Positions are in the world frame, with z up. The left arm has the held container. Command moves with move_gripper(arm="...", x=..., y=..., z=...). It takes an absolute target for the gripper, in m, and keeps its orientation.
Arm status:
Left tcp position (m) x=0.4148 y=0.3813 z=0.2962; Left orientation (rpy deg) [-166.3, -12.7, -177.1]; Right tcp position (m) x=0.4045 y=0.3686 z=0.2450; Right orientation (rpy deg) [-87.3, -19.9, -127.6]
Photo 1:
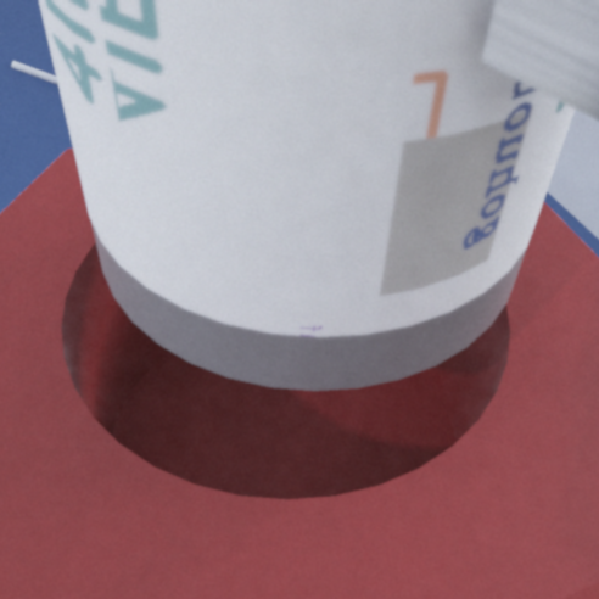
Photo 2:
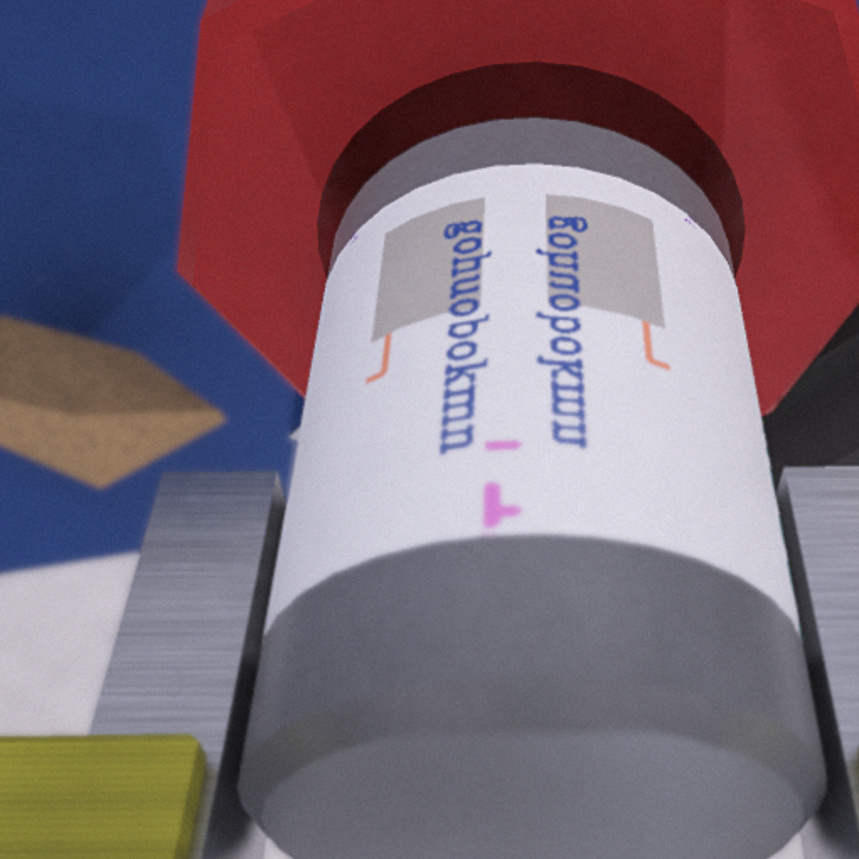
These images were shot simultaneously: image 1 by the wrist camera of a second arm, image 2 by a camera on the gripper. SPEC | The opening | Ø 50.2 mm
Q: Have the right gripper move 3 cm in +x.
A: move_gripper(arm="right", x=0.4345, y=0.3686, z=0.2450)
